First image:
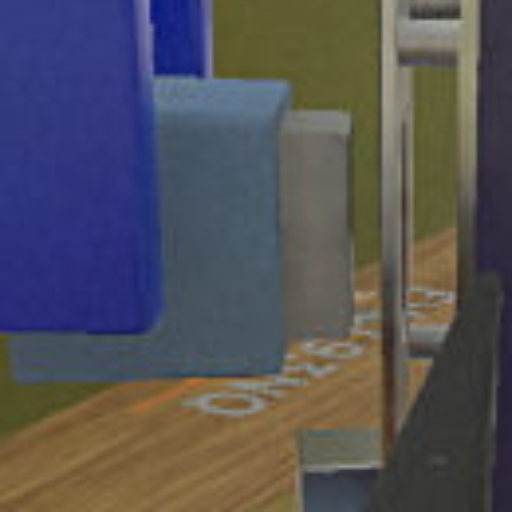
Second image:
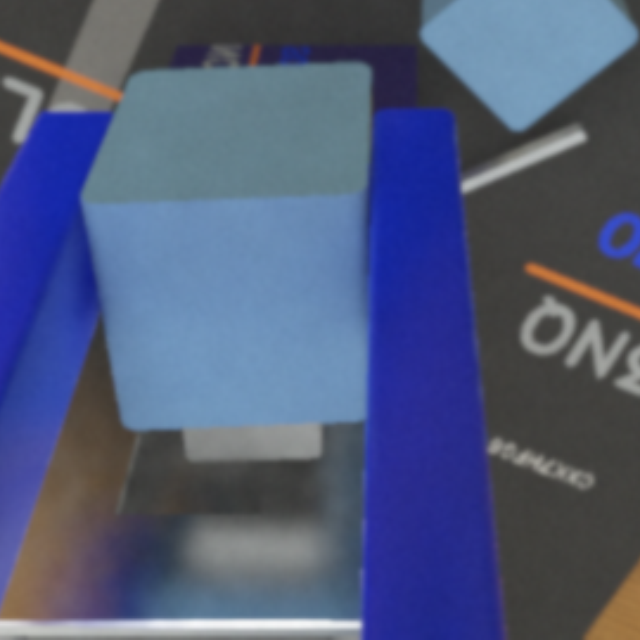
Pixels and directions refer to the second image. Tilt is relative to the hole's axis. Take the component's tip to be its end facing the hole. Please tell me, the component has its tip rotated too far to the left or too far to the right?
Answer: Too far to the right.
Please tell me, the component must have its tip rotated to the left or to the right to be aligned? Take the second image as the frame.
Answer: To the left.
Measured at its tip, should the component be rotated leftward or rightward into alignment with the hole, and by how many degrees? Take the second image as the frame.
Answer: Leftward, 2°
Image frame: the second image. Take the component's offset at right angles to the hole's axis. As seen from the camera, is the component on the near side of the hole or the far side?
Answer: far
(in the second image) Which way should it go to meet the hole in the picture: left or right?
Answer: Left
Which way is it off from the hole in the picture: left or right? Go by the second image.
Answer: Right
